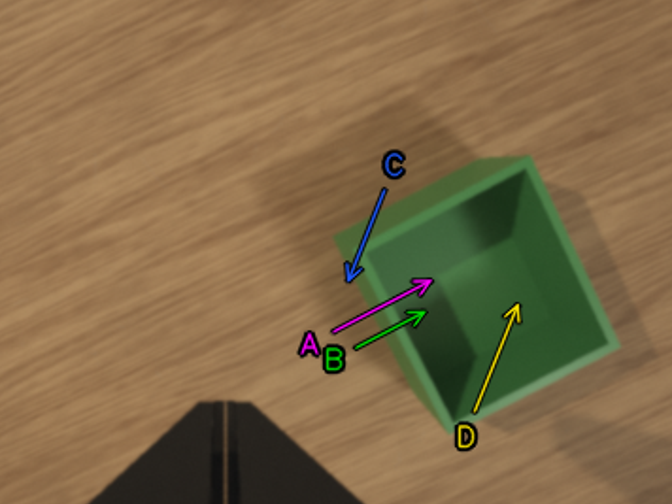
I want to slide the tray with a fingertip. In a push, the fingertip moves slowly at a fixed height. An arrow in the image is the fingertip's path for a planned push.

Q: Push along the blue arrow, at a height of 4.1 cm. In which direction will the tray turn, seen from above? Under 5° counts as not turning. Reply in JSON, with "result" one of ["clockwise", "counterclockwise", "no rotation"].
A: {"result": "counterclockwise"}
